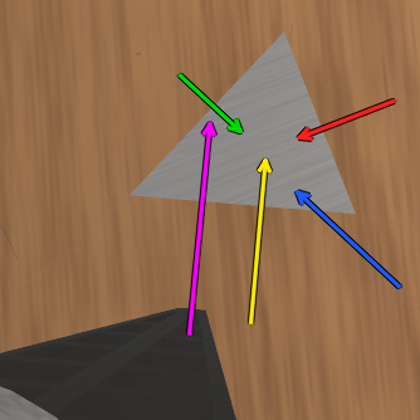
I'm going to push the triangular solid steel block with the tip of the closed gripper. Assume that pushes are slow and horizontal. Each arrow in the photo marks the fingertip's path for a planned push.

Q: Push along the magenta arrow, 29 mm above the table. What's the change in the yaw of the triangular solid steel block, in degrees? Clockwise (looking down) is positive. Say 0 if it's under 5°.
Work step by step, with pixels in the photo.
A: The push goes from (189, 334) to (209, 124).
In the photo, it goes mostly up.
The center of mass is at (263, 150). Projected to the push's height, it's at (259, 148).
The push's line passes left of the center of mass.
Pushing up, left of the center of mass, turns it clockwise.
Answer: 45
